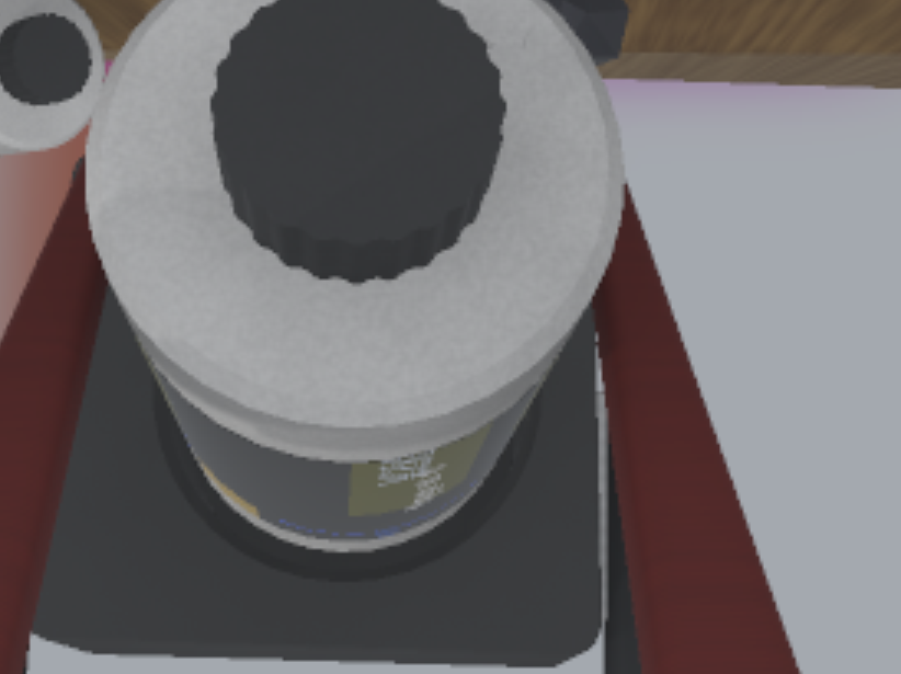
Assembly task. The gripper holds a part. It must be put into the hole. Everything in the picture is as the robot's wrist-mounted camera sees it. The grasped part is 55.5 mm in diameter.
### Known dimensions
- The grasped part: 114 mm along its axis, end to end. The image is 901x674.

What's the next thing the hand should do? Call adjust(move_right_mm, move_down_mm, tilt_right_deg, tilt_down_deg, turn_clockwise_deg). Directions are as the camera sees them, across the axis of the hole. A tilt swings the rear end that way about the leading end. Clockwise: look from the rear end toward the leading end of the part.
adjust(0.0, -0.9, -2, 0, 0)
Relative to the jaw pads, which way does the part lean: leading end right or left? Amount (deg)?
0 deg
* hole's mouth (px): [347, 381]
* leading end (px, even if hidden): [347, 384]
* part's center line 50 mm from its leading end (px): [350, 299]
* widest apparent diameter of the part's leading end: 306 px
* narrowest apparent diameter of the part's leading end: 299 px
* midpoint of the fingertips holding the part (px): [356, 165]
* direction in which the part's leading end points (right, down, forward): [-0.04, 0.35, 0.94]
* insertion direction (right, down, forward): [0.00, 0.36, 0.93]
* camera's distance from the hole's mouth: 24.7 cm
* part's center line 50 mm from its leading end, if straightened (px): [334, 297]
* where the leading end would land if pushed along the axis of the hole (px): [347, 387]
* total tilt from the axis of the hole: 2 deg
